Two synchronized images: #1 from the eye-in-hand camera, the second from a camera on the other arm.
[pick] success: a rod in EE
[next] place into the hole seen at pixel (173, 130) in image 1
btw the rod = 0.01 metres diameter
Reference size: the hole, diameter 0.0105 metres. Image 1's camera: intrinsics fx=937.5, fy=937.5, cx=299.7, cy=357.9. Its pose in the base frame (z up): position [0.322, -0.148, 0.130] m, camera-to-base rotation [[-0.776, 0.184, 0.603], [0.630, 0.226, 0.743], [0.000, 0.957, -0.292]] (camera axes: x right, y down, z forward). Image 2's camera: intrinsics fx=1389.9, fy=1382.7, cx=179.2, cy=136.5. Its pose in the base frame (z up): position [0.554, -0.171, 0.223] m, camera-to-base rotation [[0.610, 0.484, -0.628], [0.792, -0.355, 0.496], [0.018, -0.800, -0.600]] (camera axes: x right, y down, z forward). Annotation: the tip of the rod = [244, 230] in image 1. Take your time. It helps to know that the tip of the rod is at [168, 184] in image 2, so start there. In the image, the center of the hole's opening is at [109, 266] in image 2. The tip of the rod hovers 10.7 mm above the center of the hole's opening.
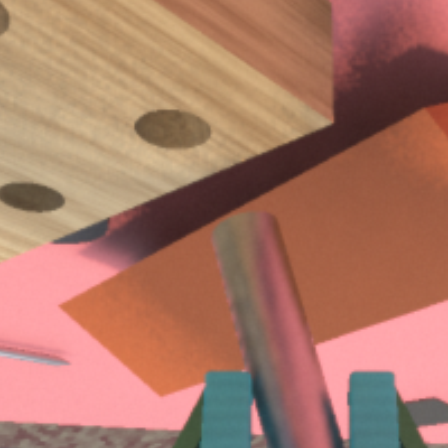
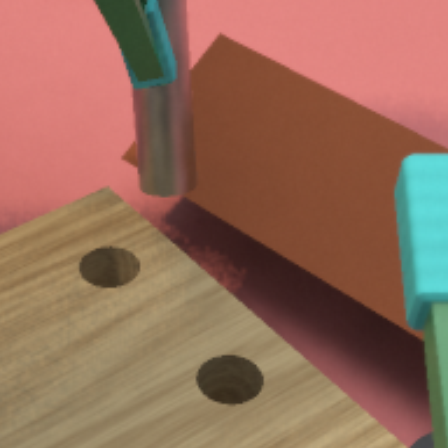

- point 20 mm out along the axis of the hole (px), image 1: [167, 264]
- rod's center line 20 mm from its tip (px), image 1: [279, 354]
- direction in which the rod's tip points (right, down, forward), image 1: [-0.26, -0.90, 0.36]
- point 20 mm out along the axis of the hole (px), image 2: [108, 175]
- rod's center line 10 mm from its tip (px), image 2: [164, 131]
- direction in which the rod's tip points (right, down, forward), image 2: [0.06, 0.93, 0.37]
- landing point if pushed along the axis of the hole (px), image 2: [167, 232]
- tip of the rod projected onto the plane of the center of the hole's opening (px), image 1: [246, 164]
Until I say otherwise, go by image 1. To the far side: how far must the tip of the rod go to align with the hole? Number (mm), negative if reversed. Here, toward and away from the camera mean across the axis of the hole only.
-8.5
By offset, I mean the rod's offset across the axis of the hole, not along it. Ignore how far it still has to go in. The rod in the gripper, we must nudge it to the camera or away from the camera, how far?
To the camera, 8.5 mm.
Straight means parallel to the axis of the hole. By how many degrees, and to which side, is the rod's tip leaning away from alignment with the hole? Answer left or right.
14 degrees, left
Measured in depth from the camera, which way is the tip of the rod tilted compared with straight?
Away from the camera
